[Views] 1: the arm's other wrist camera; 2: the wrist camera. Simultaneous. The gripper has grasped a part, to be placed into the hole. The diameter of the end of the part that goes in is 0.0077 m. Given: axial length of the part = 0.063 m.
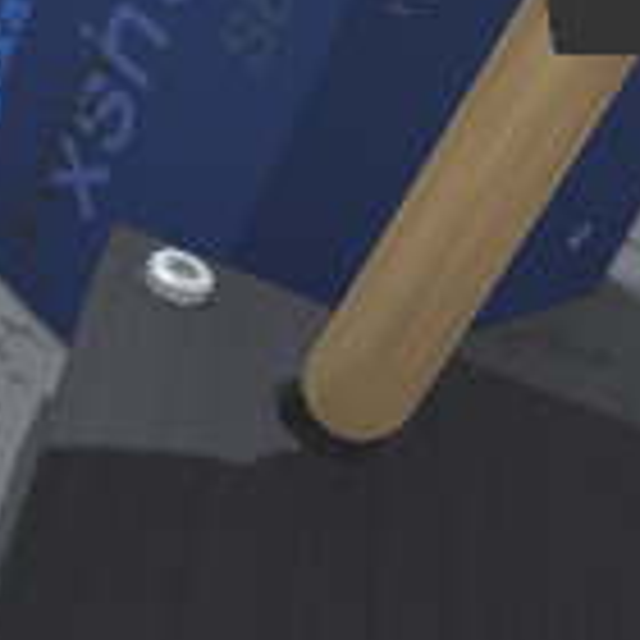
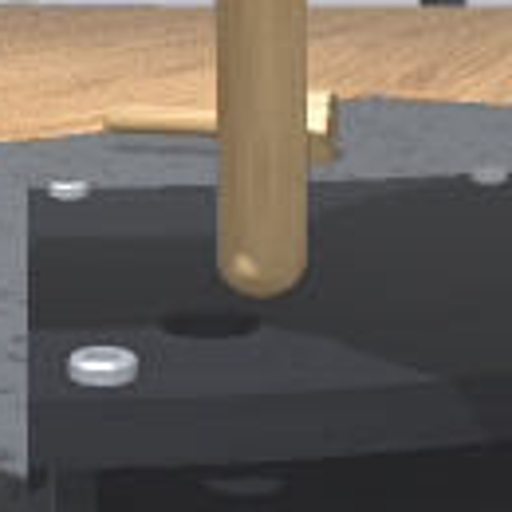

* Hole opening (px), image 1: [332, 420]
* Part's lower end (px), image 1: [335, 424]
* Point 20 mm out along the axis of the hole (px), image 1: [454, 184]
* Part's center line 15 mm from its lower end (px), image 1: [444, 250]
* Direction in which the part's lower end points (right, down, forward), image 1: [-0.46, 0.84, 0.30]
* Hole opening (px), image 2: [208, 323]
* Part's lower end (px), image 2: [261, 295]
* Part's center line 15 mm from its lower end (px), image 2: [262, 119]
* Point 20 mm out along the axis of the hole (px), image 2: [212, 89]
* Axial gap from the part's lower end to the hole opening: 2 mm
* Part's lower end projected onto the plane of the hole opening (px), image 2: [260, 323]
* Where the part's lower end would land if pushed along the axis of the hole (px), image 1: [321, 451]

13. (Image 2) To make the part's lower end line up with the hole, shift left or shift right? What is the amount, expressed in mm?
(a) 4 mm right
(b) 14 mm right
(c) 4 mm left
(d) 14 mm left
c

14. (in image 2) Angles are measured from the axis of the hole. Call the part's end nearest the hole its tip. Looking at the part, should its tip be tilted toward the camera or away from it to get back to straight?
away

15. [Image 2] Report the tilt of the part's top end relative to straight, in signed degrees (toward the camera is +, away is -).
-4°
